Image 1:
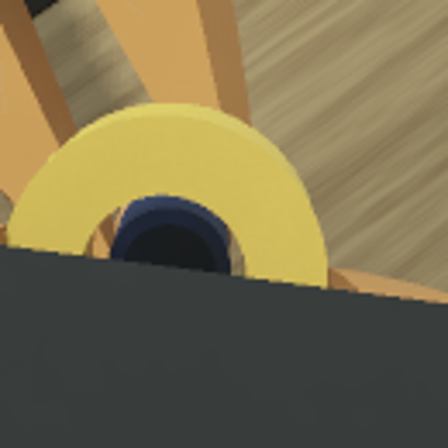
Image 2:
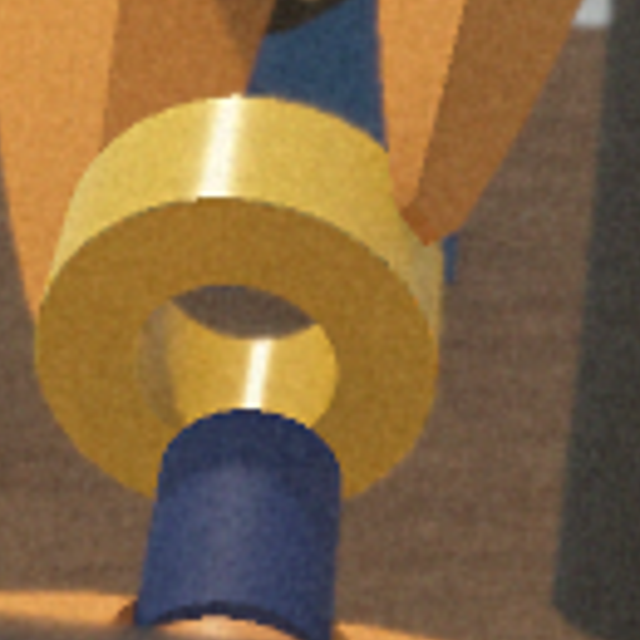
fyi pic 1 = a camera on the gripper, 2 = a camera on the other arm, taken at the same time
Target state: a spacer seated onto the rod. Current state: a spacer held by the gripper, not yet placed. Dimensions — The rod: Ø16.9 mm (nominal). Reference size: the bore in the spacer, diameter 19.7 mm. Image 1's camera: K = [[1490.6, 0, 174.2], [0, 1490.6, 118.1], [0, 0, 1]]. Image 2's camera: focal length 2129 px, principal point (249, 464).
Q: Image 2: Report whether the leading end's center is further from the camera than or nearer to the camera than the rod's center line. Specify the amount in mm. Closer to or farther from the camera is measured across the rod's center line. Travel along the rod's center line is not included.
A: Nearer, 3.5 mm
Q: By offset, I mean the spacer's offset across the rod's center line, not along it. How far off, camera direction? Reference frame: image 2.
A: 3.5 mm too close to the camera.
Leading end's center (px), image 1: (169, 251)
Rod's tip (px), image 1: (168, 271)
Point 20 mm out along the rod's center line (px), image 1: (164, 303)
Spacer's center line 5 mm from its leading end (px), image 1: (167, 258)
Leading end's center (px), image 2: (234, 369)
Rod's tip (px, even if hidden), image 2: (252, 466)
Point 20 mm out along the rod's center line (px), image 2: (267, 338)
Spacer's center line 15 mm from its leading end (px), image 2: (249, 278)
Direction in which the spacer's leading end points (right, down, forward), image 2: [-0.10, 0.65, -0.76]
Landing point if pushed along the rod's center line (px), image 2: (225, 433)
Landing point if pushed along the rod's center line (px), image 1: (170, 238)
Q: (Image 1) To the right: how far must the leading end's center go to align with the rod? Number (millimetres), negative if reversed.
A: -0.3
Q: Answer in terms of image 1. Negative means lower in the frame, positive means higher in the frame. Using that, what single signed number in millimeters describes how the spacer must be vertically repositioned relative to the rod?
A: -4.6 mm
